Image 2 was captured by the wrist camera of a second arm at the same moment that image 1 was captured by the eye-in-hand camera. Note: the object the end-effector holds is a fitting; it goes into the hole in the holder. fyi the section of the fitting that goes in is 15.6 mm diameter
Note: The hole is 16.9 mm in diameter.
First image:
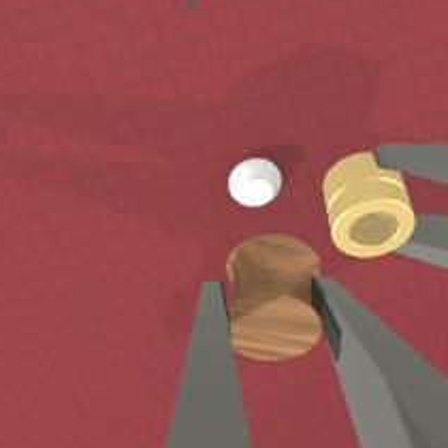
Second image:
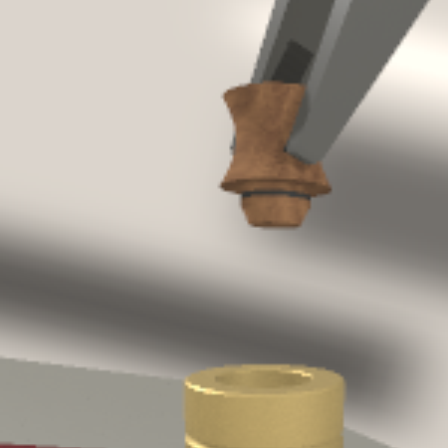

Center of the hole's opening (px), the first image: (374, 230)
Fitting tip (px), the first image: (274, 248)
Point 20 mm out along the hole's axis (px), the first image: (385, 278)
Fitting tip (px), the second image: (274, 225)
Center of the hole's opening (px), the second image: (264, 378)
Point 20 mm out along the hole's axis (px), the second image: (263, 263)
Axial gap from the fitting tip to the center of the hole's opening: 25.4 mm
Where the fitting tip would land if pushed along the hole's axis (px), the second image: (275, 341)
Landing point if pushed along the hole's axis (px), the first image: (267, 183)
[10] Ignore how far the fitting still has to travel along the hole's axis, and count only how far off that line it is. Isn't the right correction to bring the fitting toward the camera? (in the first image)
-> No
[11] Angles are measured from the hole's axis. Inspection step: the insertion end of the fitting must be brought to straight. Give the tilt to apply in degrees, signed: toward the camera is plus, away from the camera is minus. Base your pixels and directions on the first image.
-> 8°
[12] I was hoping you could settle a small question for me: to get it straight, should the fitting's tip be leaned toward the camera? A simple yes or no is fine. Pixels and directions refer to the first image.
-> Yes
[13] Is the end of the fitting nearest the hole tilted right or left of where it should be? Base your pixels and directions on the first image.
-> right
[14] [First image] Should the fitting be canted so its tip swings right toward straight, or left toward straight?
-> Left
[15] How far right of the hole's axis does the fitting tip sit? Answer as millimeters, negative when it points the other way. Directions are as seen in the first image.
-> -30.1
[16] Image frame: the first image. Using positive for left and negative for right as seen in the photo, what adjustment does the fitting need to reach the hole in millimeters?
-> -30.1 mm
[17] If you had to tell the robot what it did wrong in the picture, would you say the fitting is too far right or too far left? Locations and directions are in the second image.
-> I'd say it's too far right.
